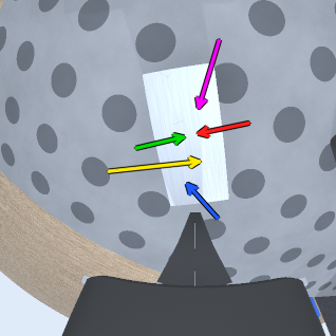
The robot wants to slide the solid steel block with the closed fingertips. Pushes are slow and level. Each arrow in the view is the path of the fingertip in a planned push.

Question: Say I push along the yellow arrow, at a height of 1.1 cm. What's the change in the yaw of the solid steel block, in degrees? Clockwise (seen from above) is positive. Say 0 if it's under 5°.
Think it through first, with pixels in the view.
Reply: The push goes from [108, 171] to [198, 161].
In the view, it goes mostly right.
The center of mass is at [189, 138].
The push's line passes below the center of mass.
Pushing right, below the center of mass, turns it counterclockwise.
Answer: -29
